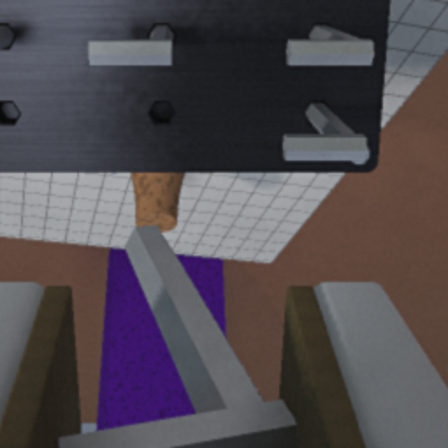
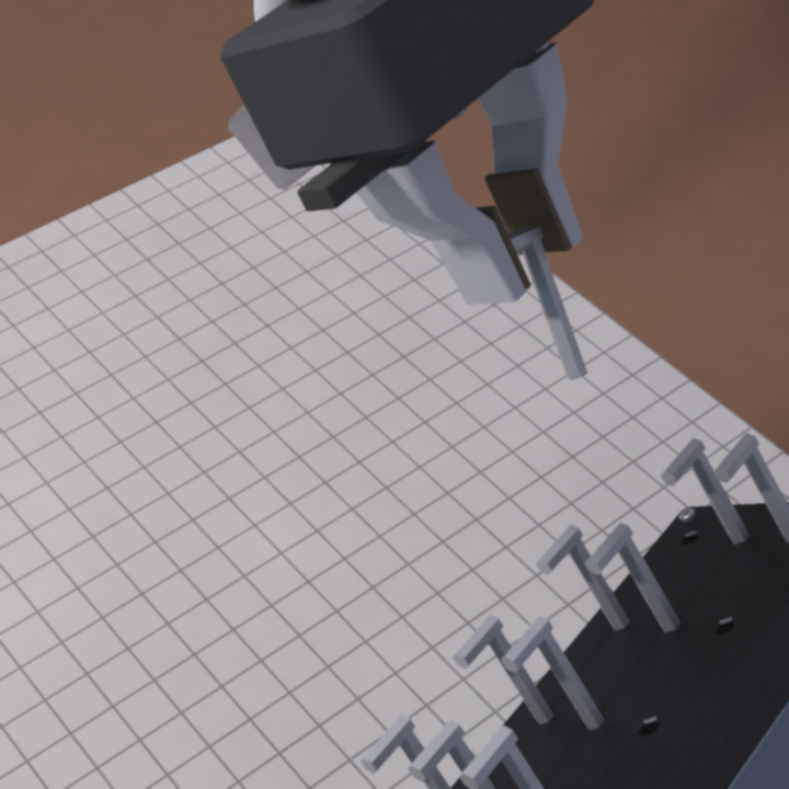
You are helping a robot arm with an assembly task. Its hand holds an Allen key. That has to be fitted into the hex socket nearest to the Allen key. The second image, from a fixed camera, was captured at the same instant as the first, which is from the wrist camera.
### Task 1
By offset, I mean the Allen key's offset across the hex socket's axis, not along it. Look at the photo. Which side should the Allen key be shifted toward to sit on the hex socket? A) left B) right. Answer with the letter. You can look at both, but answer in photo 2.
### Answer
B
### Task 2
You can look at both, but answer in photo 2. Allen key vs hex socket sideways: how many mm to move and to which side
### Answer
1.1 mm, right
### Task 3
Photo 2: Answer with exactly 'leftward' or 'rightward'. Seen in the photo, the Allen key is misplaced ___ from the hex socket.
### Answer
leftward
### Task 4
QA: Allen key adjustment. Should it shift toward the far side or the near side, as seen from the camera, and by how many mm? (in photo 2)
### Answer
Near side, 1.4 mm
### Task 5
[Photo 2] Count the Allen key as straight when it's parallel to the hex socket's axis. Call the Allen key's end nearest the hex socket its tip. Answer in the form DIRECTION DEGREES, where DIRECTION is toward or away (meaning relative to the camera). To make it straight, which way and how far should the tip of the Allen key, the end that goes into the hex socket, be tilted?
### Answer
away 10.6
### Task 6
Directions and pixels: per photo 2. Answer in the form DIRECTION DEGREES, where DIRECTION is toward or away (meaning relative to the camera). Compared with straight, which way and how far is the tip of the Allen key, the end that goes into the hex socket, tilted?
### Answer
toward 10.6
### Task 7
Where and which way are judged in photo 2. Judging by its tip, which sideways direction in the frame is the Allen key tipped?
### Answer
Left
